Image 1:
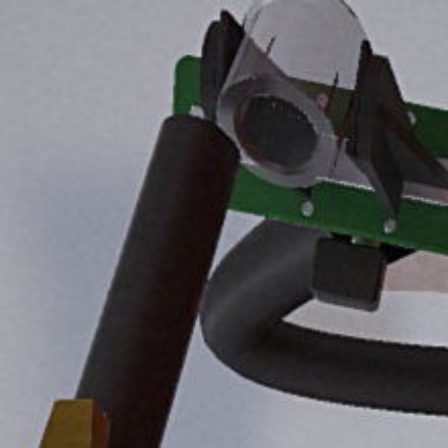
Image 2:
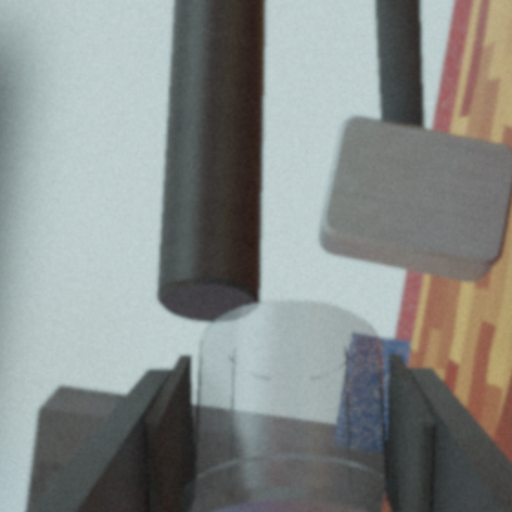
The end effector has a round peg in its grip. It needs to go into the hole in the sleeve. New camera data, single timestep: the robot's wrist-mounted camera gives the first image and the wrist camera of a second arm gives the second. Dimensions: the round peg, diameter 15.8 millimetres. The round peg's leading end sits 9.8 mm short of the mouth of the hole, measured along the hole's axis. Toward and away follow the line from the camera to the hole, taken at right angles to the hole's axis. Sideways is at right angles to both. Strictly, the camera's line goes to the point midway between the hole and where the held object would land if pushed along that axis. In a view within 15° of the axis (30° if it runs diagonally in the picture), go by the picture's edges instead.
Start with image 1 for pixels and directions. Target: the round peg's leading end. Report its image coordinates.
(202, 143)

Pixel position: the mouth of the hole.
(277, 137)

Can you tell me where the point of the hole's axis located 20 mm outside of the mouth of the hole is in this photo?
(252, 208)

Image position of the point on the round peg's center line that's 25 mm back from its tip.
(169, 254)

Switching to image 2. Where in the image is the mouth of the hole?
(290, 347)

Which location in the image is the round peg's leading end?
(208, 304)

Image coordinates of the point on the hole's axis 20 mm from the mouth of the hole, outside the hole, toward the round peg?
(289, 235)

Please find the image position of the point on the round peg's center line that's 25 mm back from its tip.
(214, 161)

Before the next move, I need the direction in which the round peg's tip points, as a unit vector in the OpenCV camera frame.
[-0.01, 0.94, -0.33]

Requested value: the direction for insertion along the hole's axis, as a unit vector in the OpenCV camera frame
[0.00, 0.88, -0.48]

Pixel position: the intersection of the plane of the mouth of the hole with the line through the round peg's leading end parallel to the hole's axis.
(206, 360)

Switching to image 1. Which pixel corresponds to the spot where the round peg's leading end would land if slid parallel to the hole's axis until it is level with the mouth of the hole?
(216, 109)

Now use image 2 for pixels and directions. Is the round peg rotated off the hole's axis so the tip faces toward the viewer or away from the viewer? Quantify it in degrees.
9 degrees away

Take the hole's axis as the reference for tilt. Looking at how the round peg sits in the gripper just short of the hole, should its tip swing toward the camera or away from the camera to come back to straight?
Its tip should swing 9° toward the camera.

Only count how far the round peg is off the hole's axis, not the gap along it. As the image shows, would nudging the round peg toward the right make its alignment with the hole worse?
No

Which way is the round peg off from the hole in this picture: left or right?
left

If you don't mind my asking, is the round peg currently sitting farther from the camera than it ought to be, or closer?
farther

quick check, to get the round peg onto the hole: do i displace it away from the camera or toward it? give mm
toward the camera, 4.1 mm
